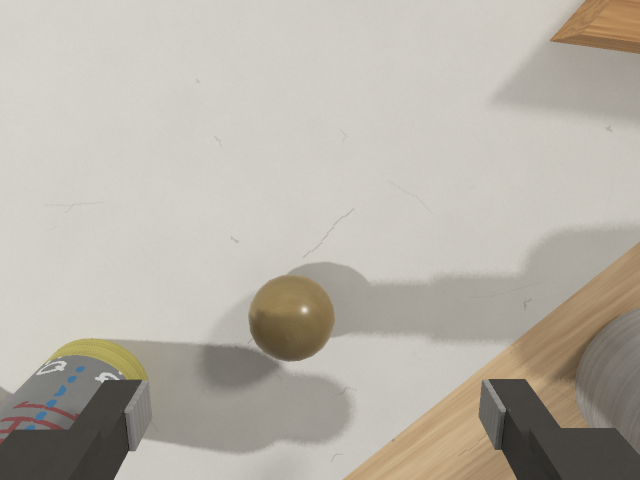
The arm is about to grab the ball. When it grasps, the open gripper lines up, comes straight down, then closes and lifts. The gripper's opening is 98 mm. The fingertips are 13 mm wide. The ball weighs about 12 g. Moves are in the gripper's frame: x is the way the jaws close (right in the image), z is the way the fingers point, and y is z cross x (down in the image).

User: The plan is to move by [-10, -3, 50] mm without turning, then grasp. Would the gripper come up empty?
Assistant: No.

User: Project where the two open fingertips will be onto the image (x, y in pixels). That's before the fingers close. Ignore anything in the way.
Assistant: [163, 319] and [416, 319]

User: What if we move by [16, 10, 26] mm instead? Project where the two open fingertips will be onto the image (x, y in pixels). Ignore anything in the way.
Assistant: [220, 382] and [499, 381]

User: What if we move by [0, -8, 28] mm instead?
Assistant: [173, 332] and [456, 331]

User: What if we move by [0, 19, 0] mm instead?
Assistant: [156, 453] and [474, 451]
